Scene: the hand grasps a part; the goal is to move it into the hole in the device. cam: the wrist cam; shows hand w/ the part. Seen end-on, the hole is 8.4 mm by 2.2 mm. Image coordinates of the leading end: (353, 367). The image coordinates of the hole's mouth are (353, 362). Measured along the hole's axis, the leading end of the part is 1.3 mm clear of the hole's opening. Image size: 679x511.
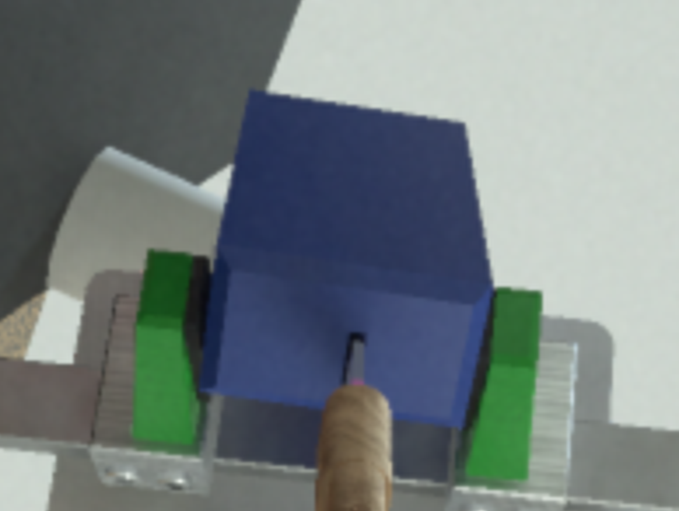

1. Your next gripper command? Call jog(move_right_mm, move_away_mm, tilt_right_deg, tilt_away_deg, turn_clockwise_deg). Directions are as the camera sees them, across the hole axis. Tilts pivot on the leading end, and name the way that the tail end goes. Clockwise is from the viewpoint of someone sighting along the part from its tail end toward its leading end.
jog(-0.1, 0.0, 0, 0, 0)
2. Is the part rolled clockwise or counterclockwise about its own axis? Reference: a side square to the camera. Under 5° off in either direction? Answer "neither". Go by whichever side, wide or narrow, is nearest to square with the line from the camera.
clockwise
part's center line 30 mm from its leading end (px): (352, 490)
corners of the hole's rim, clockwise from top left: (349, 331), (367, 333), (356, 392), (339, 390)
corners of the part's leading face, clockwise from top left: (352, 339), (363, 341), (354, 394), (343, 392)
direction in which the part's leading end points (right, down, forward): [0.01, -0.50, 0.86]
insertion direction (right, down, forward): [0.01, -0.50, 0.86]
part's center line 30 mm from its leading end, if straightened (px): (351, 490)
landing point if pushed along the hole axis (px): (353, 362)
